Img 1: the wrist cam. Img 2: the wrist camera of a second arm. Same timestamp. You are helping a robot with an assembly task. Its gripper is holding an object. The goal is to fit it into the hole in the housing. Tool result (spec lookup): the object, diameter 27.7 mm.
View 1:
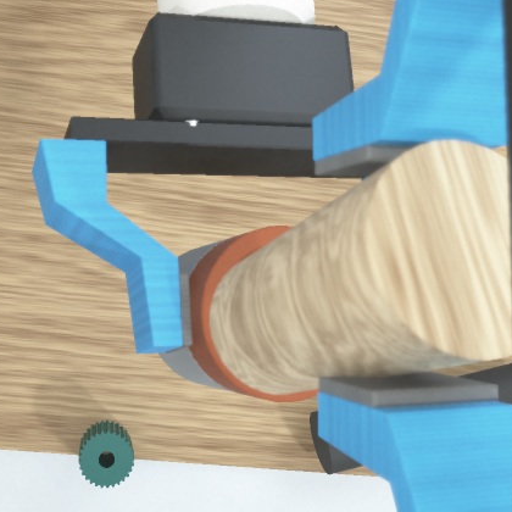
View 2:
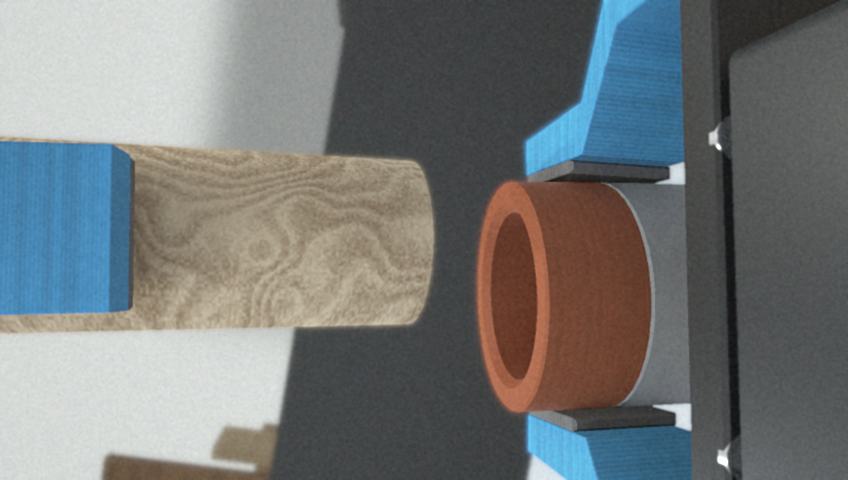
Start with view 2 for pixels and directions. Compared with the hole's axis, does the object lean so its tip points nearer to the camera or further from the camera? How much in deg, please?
further, 8°
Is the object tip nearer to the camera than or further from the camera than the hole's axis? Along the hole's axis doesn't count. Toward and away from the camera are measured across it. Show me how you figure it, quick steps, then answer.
View 2: tip at [406, 242], hole at [505, 295]
View 1: tip at [277, 322], hole at [286, 312]
Let g be the gap along the axis, d the offset away from view 2's camera, and s the offset downward in view 2
s ≈ -9.1 mm
In view 2 it looks 16.4 mm out along the axis: 0.96 g + 0.3 d + 0.01 s = 16.4
In view 1 it looks 1.8 mm across the axis (down is positive): 1.0 d + 0.04 s = 1.8
Solving: g = 16.5 mm, d = 2.2 mm
So: further
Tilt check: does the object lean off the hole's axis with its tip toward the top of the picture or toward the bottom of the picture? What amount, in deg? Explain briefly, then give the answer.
Tip at [406, 242]
30 mm back along its center line: [222, 239]
If it were straight, that would be at [223, 242]
The difference has a component of 2.5 px toward the top of the picture
At about 6.3 px/mm, that's 2.5 / 6.3 = 0.4 mm
Its tail end leans asin(0.4 / 30) = 1° that way, so its tip points toward the bottom of the picture
So: down, 1°
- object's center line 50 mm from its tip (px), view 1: [411, 268]
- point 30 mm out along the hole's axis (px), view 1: [351, 310]
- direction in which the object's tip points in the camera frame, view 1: [-0.27, 0.27, 0.93]
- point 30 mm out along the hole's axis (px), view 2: [327, 298]
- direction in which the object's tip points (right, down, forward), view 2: [0.95, 0.02, 0.32]
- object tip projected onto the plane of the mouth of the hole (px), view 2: [501, 242]
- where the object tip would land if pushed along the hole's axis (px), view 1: [247, 322]
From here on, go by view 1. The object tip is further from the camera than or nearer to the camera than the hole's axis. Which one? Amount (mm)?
nearer, 9.2 mm
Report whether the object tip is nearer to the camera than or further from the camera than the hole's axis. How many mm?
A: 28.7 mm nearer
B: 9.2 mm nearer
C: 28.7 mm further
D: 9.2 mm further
B
